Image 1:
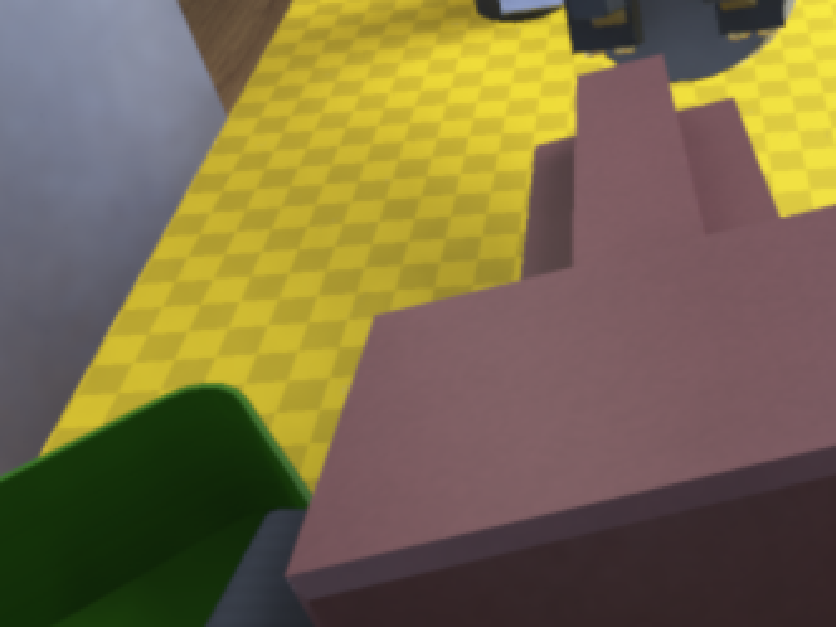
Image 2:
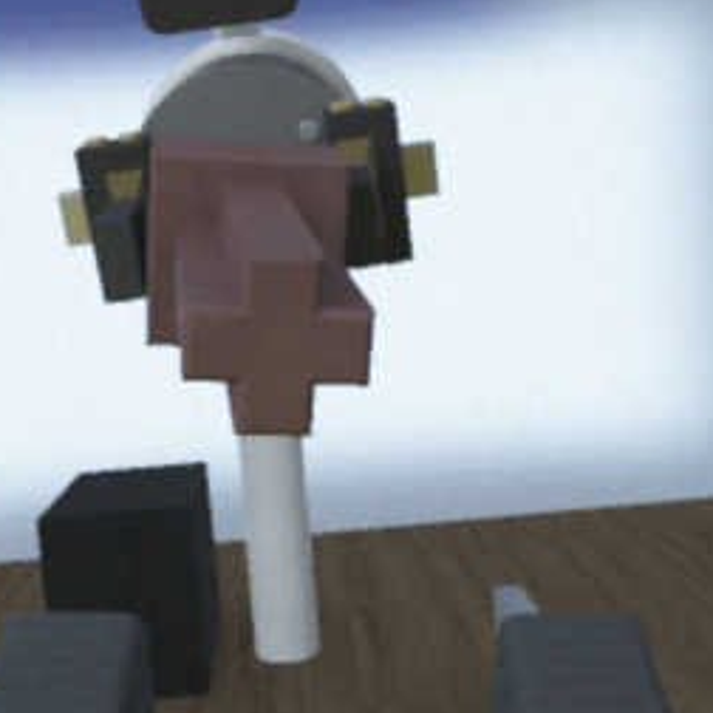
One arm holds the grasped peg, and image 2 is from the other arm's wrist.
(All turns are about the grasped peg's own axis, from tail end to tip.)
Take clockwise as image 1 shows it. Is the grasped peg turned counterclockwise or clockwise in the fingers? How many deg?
Counterclockwise, 12.1 degrees
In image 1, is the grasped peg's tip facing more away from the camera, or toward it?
Away
